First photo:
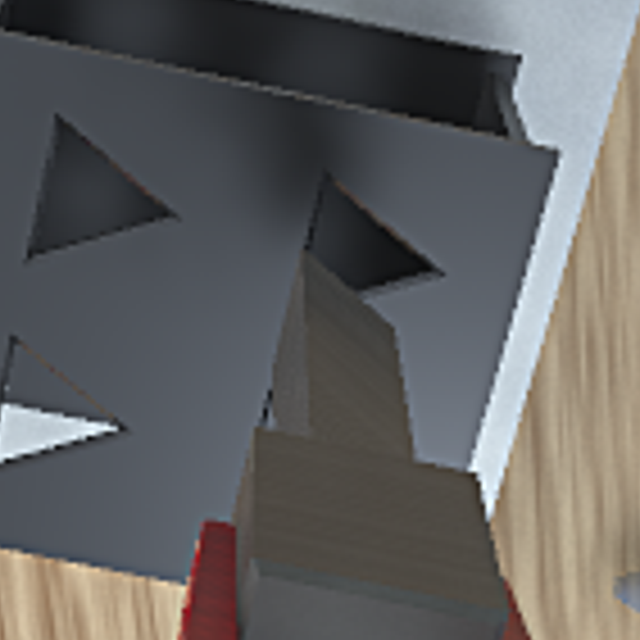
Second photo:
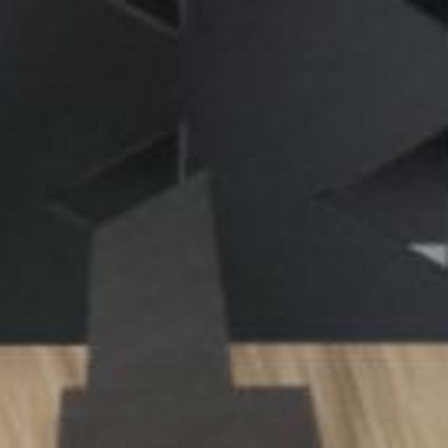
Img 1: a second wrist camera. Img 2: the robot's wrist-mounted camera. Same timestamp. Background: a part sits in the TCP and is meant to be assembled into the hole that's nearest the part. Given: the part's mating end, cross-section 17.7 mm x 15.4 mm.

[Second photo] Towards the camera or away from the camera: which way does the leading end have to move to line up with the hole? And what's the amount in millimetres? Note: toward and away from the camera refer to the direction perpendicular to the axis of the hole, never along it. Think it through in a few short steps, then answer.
The second photo: leading end at [167, 230], hole at [135, 201]
The first photo: leading end at [323, 312], hole at [352, 256]
Let g be the gap along the axis, d the offset away from the second photo's camera, and s the offset to the right in the second photo
s ≈ 4.6 mm
In the second photo it looks 3.7 mm out along the axis: 0.3 g + 0.95 d - 0.03 s = 3.7
In the first photo it looks 7.4 mm out along the axis: 0.4 g - 0.86 d - 0.31 s = 7.4
Solving: g = 18.3 mm, d = -1.7 mm
So: 1.7 mm away

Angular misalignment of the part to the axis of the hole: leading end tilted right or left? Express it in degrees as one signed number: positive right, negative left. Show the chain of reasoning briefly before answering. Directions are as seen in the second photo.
Leading end at [167, 230]
50 mm back along its center line: [179, 407]
If it were straight, that would be at [170, 379]
The difference has a component of 8.8 px right
At about 9.26 px/mm, that's 8.8 / 9.26 = 1.0 mm
Its tail end leans asin(1.0 / 50) = 1° that way, so its leading end points left
So: -1

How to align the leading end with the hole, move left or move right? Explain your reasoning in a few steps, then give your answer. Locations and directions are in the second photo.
Leading end at [167, 230], hole at [135, 201]
Gap along the axis ≈ 18.1 mm
Pushed straight in, it lands at [167, 190]
Its miss has a component of 31.2 px right
Scale that way ≈ 6.84 px/mm
Offset = 31.2 / 6.84 = 4.6 mm
So: left
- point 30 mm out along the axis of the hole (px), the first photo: [362, 347]
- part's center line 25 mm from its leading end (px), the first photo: [328, 385]
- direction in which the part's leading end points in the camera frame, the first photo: [0.01, -0.23, 0.97]
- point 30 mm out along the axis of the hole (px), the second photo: [133, 272]
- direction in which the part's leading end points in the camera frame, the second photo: [-0.03, -0.31, 0.95]
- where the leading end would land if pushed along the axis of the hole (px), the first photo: [319, 259]
